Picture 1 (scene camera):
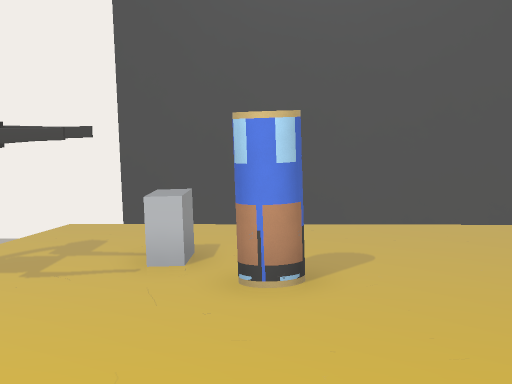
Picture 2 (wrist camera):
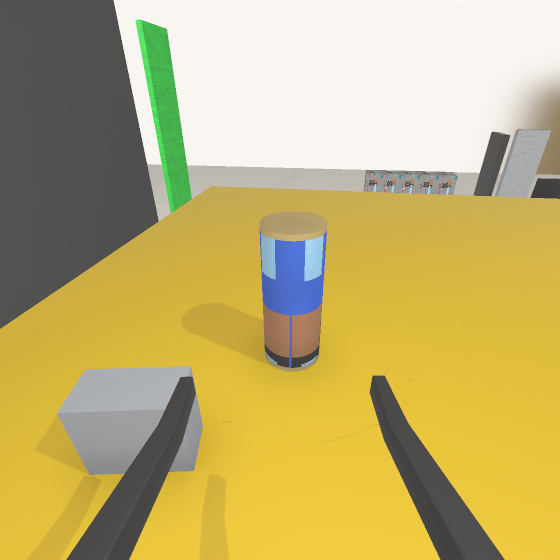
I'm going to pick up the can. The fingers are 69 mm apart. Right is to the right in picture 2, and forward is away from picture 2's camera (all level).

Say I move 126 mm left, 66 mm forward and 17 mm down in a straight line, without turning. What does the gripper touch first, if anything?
Nothing
